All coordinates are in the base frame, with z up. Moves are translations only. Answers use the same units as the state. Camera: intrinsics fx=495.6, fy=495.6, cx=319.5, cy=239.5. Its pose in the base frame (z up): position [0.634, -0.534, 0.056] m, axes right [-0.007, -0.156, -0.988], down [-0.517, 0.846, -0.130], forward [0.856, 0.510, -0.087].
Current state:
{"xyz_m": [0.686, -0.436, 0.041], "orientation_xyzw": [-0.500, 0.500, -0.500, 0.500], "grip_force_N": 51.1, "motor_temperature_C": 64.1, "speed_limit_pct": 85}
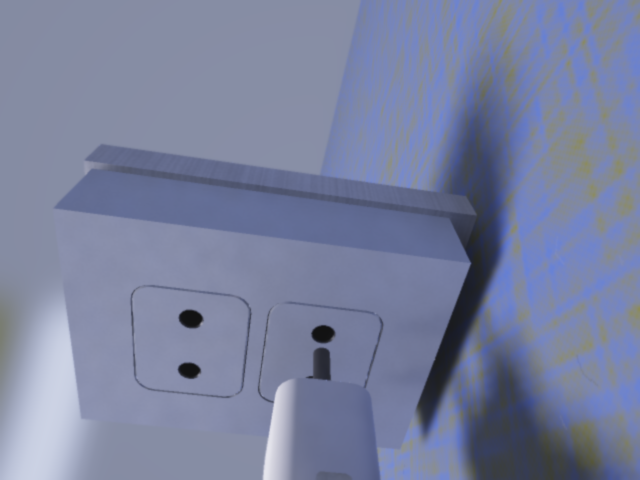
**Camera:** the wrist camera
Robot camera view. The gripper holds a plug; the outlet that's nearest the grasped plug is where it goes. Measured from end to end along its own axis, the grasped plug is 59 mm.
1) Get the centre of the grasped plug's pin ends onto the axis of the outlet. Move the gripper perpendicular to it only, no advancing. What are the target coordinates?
[0.686, -0.436, 0.040]

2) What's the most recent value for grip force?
51.1 N
